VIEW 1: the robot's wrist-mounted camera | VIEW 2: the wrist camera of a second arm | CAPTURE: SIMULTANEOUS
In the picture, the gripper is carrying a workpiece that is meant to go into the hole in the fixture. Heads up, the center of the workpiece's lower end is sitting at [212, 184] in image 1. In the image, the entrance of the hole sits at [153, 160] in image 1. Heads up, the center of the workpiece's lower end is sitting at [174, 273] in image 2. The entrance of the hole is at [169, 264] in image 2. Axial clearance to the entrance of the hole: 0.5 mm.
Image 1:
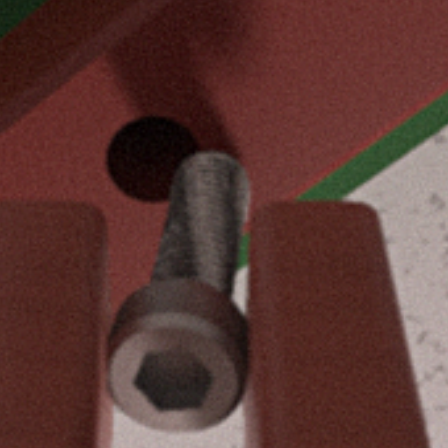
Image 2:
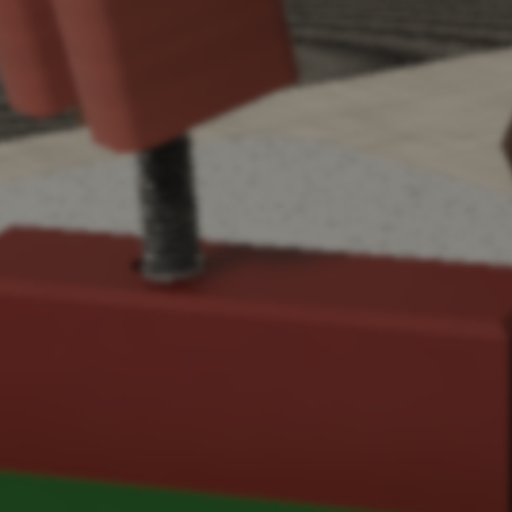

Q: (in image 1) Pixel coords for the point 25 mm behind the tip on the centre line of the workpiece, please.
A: [175, 369]
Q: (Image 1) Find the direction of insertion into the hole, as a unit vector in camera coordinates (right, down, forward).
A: [0.00, -0.56, 0.83]
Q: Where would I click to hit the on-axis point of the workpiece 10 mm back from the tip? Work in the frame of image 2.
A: [165, 169]
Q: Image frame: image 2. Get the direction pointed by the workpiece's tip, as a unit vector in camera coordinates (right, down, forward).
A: [0.07, 0.99, 0.15]
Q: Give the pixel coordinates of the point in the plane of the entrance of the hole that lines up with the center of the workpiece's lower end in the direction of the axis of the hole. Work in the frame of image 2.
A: [174, 278]
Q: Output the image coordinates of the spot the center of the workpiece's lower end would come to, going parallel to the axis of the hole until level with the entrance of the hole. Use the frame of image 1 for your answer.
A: [212, 181]
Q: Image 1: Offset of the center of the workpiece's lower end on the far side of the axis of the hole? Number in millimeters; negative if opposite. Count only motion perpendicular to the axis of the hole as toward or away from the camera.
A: 1.9
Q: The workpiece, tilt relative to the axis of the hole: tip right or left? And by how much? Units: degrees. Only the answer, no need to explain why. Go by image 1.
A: Right, 7°
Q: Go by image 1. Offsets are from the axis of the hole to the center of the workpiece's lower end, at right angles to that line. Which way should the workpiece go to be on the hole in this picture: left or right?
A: left
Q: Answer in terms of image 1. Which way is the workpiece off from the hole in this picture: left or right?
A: right
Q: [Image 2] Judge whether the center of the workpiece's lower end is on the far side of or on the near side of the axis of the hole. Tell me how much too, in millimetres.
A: Near side, 4.9 mm
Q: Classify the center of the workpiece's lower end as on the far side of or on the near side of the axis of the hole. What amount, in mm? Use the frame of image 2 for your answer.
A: Near side, 4.9 mm
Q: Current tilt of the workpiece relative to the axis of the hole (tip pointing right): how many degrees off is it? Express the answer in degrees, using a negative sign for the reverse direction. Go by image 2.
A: 3
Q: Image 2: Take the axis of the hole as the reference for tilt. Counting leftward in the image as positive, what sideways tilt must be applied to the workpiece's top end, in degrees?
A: -3°
